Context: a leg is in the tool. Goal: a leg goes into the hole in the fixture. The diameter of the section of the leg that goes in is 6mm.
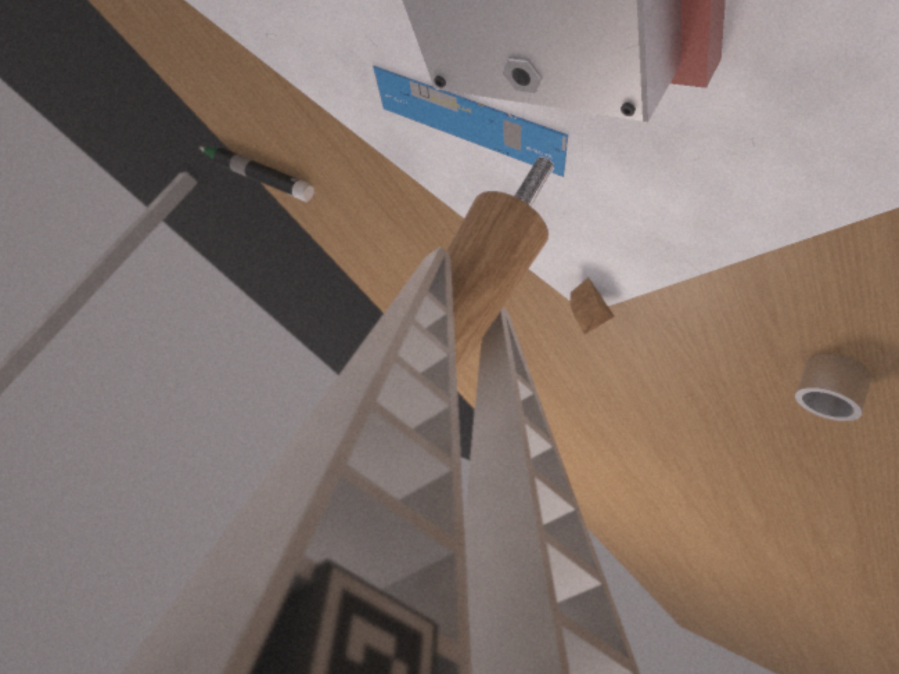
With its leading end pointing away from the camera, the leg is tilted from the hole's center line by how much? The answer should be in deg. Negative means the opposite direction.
2
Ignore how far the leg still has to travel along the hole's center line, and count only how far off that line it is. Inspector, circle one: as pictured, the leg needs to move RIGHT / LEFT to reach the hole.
Left
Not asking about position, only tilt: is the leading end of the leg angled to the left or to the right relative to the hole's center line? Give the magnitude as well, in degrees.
left, 1 degree
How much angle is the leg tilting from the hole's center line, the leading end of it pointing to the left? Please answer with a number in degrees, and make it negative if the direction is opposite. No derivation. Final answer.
1
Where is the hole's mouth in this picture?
(521, 76)
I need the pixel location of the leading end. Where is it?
(545, 163)
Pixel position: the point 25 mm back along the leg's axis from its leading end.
(508, 225)
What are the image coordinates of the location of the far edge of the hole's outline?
(517, 83)
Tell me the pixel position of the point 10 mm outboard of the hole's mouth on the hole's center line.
(506, 97)
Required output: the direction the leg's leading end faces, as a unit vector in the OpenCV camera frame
[0.47, -0.78, 0.42]
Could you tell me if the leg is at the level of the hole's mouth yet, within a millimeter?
no
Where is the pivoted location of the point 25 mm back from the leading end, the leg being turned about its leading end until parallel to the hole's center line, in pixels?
(506, 225)
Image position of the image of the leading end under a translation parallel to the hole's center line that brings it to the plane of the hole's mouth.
(583, 103)
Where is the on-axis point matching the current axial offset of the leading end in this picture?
(480, 134)
